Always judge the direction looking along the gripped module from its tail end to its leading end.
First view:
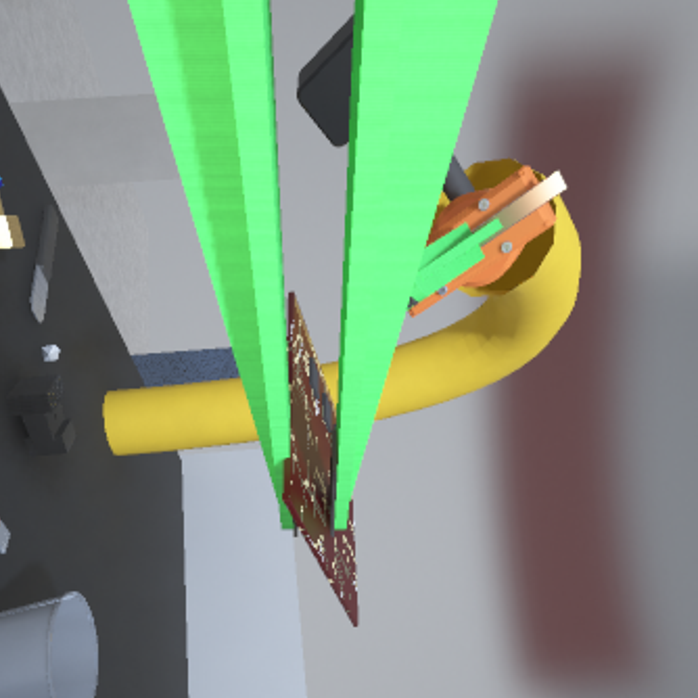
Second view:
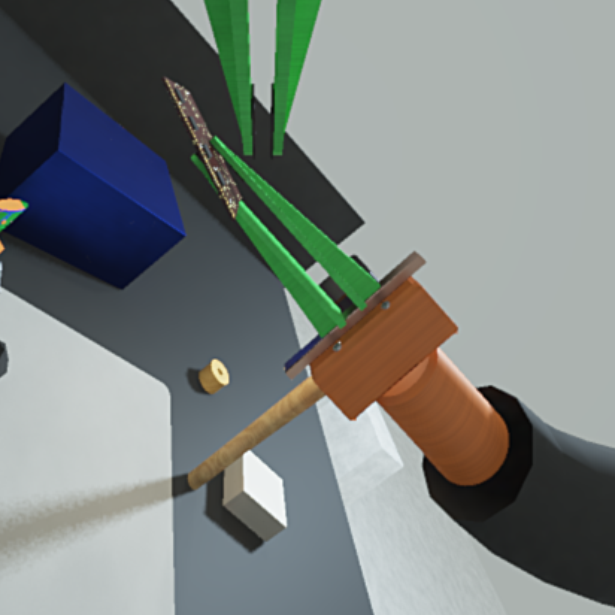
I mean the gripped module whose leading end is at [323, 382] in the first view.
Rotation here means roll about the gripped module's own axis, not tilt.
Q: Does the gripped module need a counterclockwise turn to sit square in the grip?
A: No
